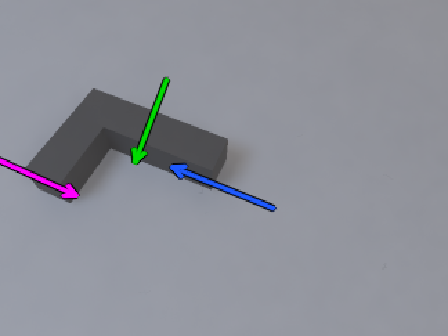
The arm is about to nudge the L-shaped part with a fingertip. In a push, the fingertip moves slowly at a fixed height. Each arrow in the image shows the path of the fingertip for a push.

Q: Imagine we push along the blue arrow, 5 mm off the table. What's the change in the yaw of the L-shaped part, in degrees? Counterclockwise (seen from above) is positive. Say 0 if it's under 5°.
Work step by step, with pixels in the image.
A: The push goes from [273, 208] to [172, 167].
In the image, it goes mostly left.
The center of mass is at [126, 143]. Projected to the push's height, it's at [128, 149].
The push's line passes through the center of mass.
Pushing left, through the center of mass, slides it with almost no turn.
Answer: 0
